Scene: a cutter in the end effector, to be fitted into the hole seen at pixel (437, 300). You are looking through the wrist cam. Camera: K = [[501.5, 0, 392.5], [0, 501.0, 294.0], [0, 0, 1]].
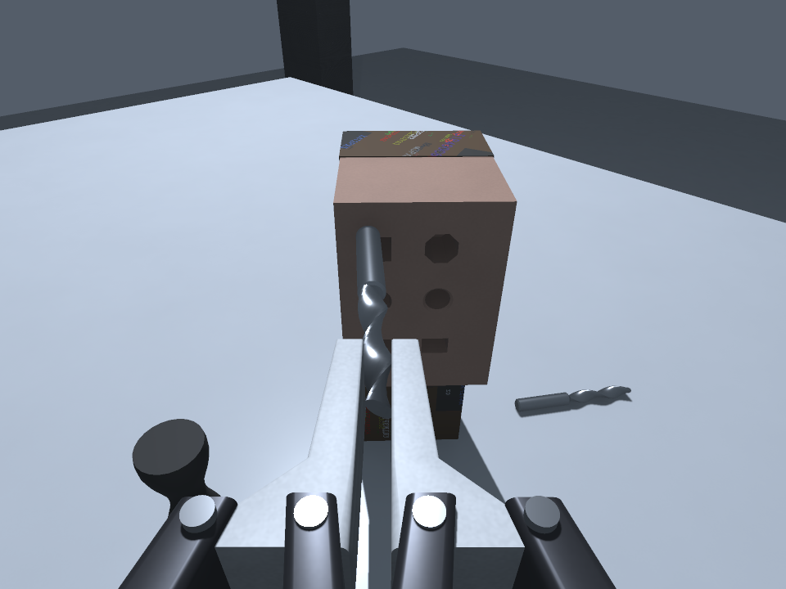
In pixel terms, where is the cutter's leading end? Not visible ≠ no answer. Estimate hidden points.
(367, 235)
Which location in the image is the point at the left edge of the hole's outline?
(425, 301)
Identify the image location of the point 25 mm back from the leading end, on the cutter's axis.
(371, 281)
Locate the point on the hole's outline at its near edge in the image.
(437, 290)
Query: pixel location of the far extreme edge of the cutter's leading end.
(369, 243)
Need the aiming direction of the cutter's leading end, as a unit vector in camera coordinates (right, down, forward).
[-0.07, -0.58, 0.81]
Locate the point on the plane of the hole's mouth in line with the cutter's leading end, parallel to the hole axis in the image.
(368, 232)
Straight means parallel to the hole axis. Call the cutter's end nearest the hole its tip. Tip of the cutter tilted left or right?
Left
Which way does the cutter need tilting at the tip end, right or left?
Right
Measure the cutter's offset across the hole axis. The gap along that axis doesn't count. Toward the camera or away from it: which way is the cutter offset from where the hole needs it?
Toward
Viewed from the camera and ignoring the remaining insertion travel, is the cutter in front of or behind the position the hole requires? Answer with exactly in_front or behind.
in_front
